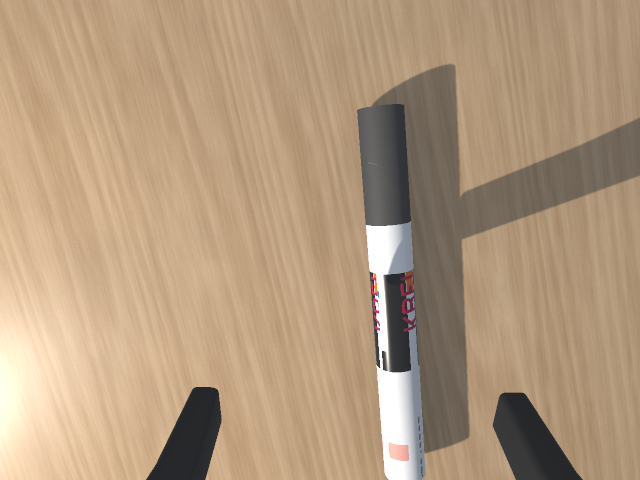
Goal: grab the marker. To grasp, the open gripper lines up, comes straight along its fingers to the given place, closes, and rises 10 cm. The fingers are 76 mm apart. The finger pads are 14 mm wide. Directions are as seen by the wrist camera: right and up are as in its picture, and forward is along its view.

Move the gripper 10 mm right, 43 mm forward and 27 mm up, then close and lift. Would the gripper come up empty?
No

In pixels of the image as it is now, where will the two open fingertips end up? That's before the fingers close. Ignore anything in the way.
[273, 290] and [478, 293]
